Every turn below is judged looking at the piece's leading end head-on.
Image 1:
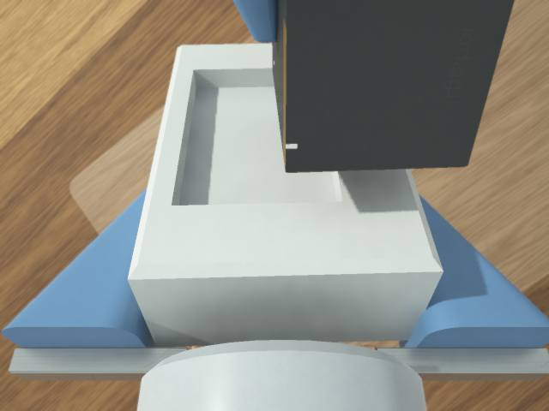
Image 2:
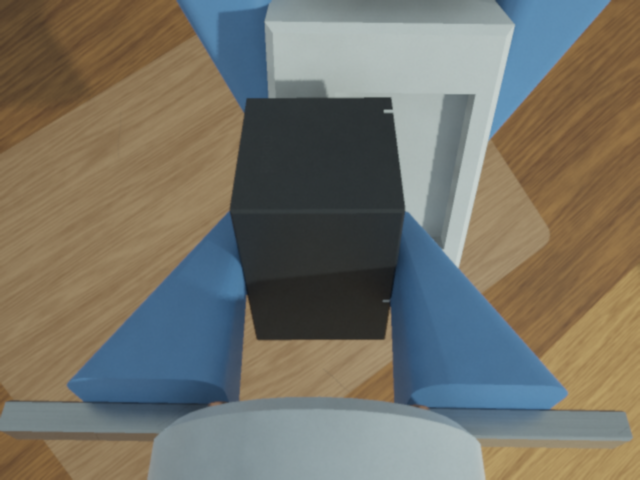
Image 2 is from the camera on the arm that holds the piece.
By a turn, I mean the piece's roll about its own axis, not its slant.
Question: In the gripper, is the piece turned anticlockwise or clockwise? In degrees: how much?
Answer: clockwise, 2.1 degrees
